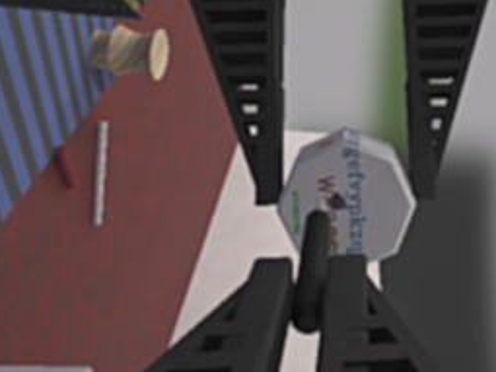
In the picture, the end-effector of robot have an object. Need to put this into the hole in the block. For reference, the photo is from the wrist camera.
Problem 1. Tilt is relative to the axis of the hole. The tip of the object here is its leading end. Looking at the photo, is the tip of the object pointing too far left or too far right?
It's pointing too far left.

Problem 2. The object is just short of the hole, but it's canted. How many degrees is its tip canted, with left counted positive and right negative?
+3°

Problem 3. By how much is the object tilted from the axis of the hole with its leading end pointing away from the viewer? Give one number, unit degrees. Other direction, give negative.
-1

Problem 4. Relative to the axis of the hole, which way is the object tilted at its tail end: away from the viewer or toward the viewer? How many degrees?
1 deg away

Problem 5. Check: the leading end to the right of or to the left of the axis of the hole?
Left

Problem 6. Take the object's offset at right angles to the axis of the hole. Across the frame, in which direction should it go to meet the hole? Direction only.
right

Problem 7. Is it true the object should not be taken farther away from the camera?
No

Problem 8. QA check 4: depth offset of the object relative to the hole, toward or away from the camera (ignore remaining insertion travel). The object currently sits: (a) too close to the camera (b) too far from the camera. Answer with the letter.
a

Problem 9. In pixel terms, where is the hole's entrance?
(336,202)

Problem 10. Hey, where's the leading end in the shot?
(320,195)

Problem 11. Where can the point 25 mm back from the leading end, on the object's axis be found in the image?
(316,239)

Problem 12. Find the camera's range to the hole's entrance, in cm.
13.8 cm

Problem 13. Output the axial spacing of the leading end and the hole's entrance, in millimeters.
0.4

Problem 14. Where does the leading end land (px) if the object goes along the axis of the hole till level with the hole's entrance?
(320,195)
